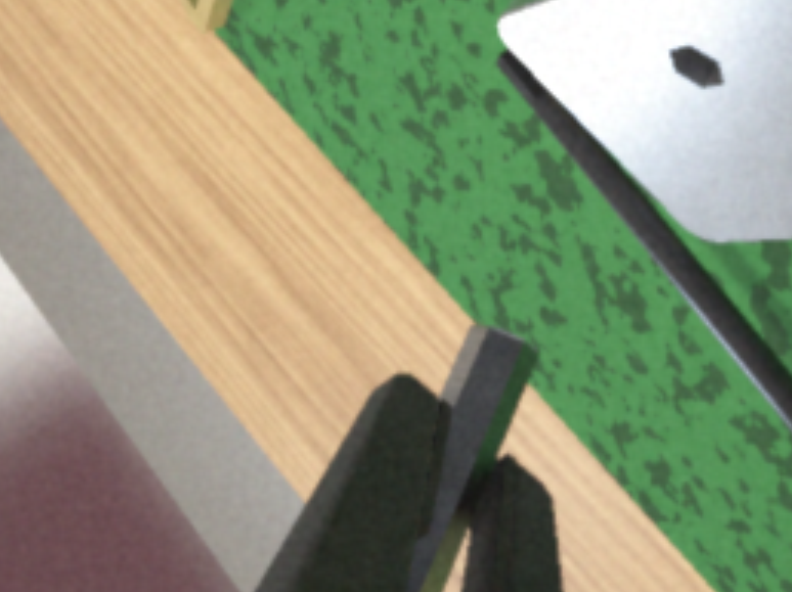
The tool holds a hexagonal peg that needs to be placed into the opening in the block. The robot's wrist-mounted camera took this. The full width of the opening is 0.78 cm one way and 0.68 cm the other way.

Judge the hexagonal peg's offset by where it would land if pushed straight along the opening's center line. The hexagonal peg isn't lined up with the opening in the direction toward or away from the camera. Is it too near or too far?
Too far
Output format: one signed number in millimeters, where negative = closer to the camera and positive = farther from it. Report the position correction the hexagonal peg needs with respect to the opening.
-4.3
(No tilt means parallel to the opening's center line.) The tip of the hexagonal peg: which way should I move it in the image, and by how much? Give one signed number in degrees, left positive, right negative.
-9.6°
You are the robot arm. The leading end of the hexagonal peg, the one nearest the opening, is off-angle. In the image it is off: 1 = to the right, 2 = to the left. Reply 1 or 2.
2
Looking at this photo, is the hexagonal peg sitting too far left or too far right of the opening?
It's sitting too far left.
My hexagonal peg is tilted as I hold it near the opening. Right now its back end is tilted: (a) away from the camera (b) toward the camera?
a
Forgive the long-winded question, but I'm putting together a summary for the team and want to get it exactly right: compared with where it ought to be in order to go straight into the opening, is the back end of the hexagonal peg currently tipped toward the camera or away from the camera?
Away
